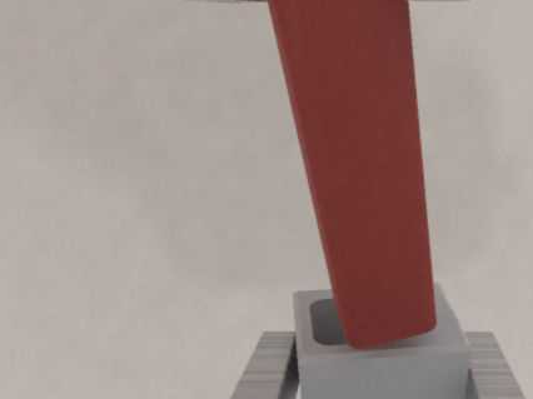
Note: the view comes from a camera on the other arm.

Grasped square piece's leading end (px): (385, 316)
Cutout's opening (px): (354, 319)
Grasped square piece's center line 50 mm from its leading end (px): (347, 76)
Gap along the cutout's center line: 4 mm
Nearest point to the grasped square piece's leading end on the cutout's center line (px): (354, 303)
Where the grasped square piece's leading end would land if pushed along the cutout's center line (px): (384, 332)

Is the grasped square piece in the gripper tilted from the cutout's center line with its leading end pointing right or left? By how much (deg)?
Right, 9°

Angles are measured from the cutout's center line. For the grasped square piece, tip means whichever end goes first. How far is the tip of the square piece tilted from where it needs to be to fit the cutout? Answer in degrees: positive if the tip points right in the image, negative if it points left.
+9°

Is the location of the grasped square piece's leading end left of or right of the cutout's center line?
Right

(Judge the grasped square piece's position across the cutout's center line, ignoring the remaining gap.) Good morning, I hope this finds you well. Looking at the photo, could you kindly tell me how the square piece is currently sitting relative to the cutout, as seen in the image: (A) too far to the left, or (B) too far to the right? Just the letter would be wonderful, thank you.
B

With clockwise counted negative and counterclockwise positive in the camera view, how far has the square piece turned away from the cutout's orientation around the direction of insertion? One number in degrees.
+4°

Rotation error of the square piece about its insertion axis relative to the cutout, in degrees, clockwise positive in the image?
-4

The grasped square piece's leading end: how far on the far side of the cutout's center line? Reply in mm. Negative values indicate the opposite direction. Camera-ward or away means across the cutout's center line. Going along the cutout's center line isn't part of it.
-6

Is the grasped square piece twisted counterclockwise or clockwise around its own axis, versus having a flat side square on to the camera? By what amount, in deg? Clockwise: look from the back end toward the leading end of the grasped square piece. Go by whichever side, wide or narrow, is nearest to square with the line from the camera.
Counterclockwise, 9°

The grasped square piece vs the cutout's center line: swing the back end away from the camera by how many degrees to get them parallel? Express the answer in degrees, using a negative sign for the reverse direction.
1
